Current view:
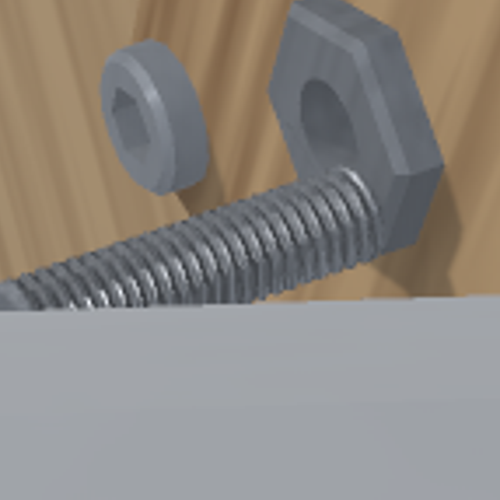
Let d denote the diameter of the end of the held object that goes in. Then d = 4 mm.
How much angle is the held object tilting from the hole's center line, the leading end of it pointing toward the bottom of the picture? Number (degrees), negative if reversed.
0
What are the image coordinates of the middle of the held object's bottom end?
(358, 212)
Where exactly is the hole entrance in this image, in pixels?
(328, 130)
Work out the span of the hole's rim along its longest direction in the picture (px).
110
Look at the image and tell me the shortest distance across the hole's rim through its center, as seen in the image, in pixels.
48
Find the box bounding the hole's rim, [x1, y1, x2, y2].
[299, 78, 358, 183]
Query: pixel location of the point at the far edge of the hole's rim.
(306, 139)
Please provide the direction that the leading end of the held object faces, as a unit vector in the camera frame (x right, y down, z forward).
[0.92, -0.30, 0.27]
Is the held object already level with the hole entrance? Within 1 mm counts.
Yes
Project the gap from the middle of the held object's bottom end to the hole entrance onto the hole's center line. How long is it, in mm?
0.2 mm
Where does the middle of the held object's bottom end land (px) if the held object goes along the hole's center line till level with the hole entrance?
(361, 211)
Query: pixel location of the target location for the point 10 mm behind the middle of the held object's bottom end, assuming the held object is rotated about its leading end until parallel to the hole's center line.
(126, 293)
